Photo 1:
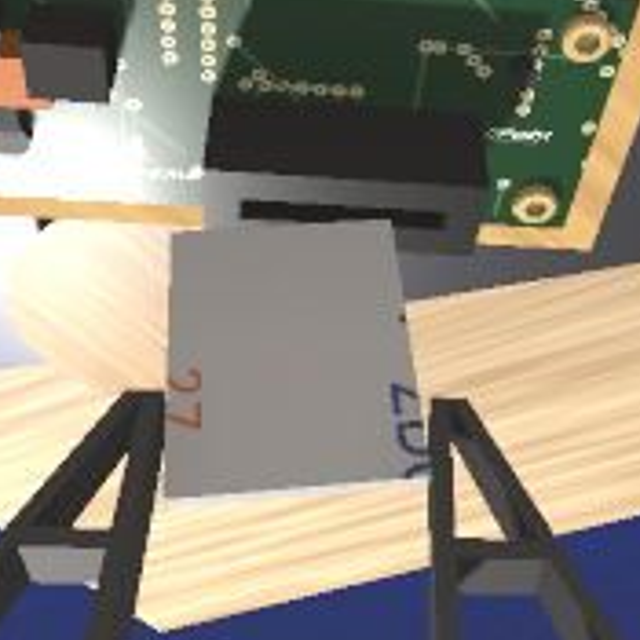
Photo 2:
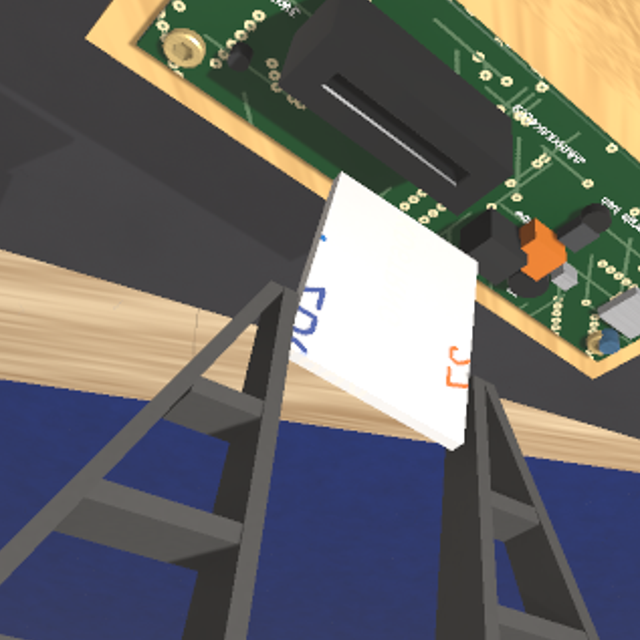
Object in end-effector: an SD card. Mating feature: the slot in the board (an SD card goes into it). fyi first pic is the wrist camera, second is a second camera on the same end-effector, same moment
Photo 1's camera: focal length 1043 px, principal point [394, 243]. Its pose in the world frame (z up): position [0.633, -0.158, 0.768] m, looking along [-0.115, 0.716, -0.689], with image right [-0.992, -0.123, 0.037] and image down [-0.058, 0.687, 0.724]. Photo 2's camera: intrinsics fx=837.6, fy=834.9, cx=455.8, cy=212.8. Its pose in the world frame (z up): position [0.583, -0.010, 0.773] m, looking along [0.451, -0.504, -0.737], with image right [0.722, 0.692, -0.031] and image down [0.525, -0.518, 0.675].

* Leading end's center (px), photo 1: [282, 230]
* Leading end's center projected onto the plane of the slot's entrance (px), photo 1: [285, 176]
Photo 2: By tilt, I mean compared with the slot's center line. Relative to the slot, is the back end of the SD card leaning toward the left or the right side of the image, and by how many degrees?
Toward the left side, 3 degrees
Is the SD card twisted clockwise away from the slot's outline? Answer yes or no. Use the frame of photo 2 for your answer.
No
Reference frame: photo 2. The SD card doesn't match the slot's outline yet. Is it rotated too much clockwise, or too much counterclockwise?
It's rotated too much counterclockwise.
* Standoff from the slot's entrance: 8.7 mm
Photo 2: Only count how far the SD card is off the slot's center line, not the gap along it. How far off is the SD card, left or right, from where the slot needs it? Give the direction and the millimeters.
2.6 mm right
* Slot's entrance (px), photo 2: [399, 131]
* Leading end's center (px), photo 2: [407, 221]
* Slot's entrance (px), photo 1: [344, 215]
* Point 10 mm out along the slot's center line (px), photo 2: [393, 177]
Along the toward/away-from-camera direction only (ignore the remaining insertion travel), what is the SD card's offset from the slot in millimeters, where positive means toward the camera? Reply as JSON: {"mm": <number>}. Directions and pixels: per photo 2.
{"mm": -8.9}
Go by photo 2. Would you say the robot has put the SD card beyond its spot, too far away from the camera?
Yes
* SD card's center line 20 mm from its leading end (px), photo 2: [388, 323]
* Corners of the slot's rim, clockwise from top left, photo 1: [241, 200], [446, 213], [443, 229], [240, 217]
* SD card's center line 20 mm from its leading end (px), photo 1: [292, 381]
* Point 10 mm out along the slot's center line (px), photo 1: [344, 277]
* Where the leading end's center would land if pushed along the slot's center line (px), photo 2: [412, 181]
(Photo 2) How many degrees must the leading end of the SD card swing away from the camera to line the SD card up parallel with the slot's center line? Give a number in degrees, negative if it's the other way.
-4
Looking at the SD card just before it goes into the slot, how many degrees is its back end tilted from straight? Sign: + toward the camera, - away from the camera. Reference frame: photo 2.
+4°
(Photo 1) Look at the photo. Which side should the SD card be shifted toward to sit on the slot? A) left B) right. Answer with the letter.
B
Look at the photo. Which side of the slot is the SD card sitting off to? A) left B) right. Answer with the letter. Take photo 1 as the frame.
A
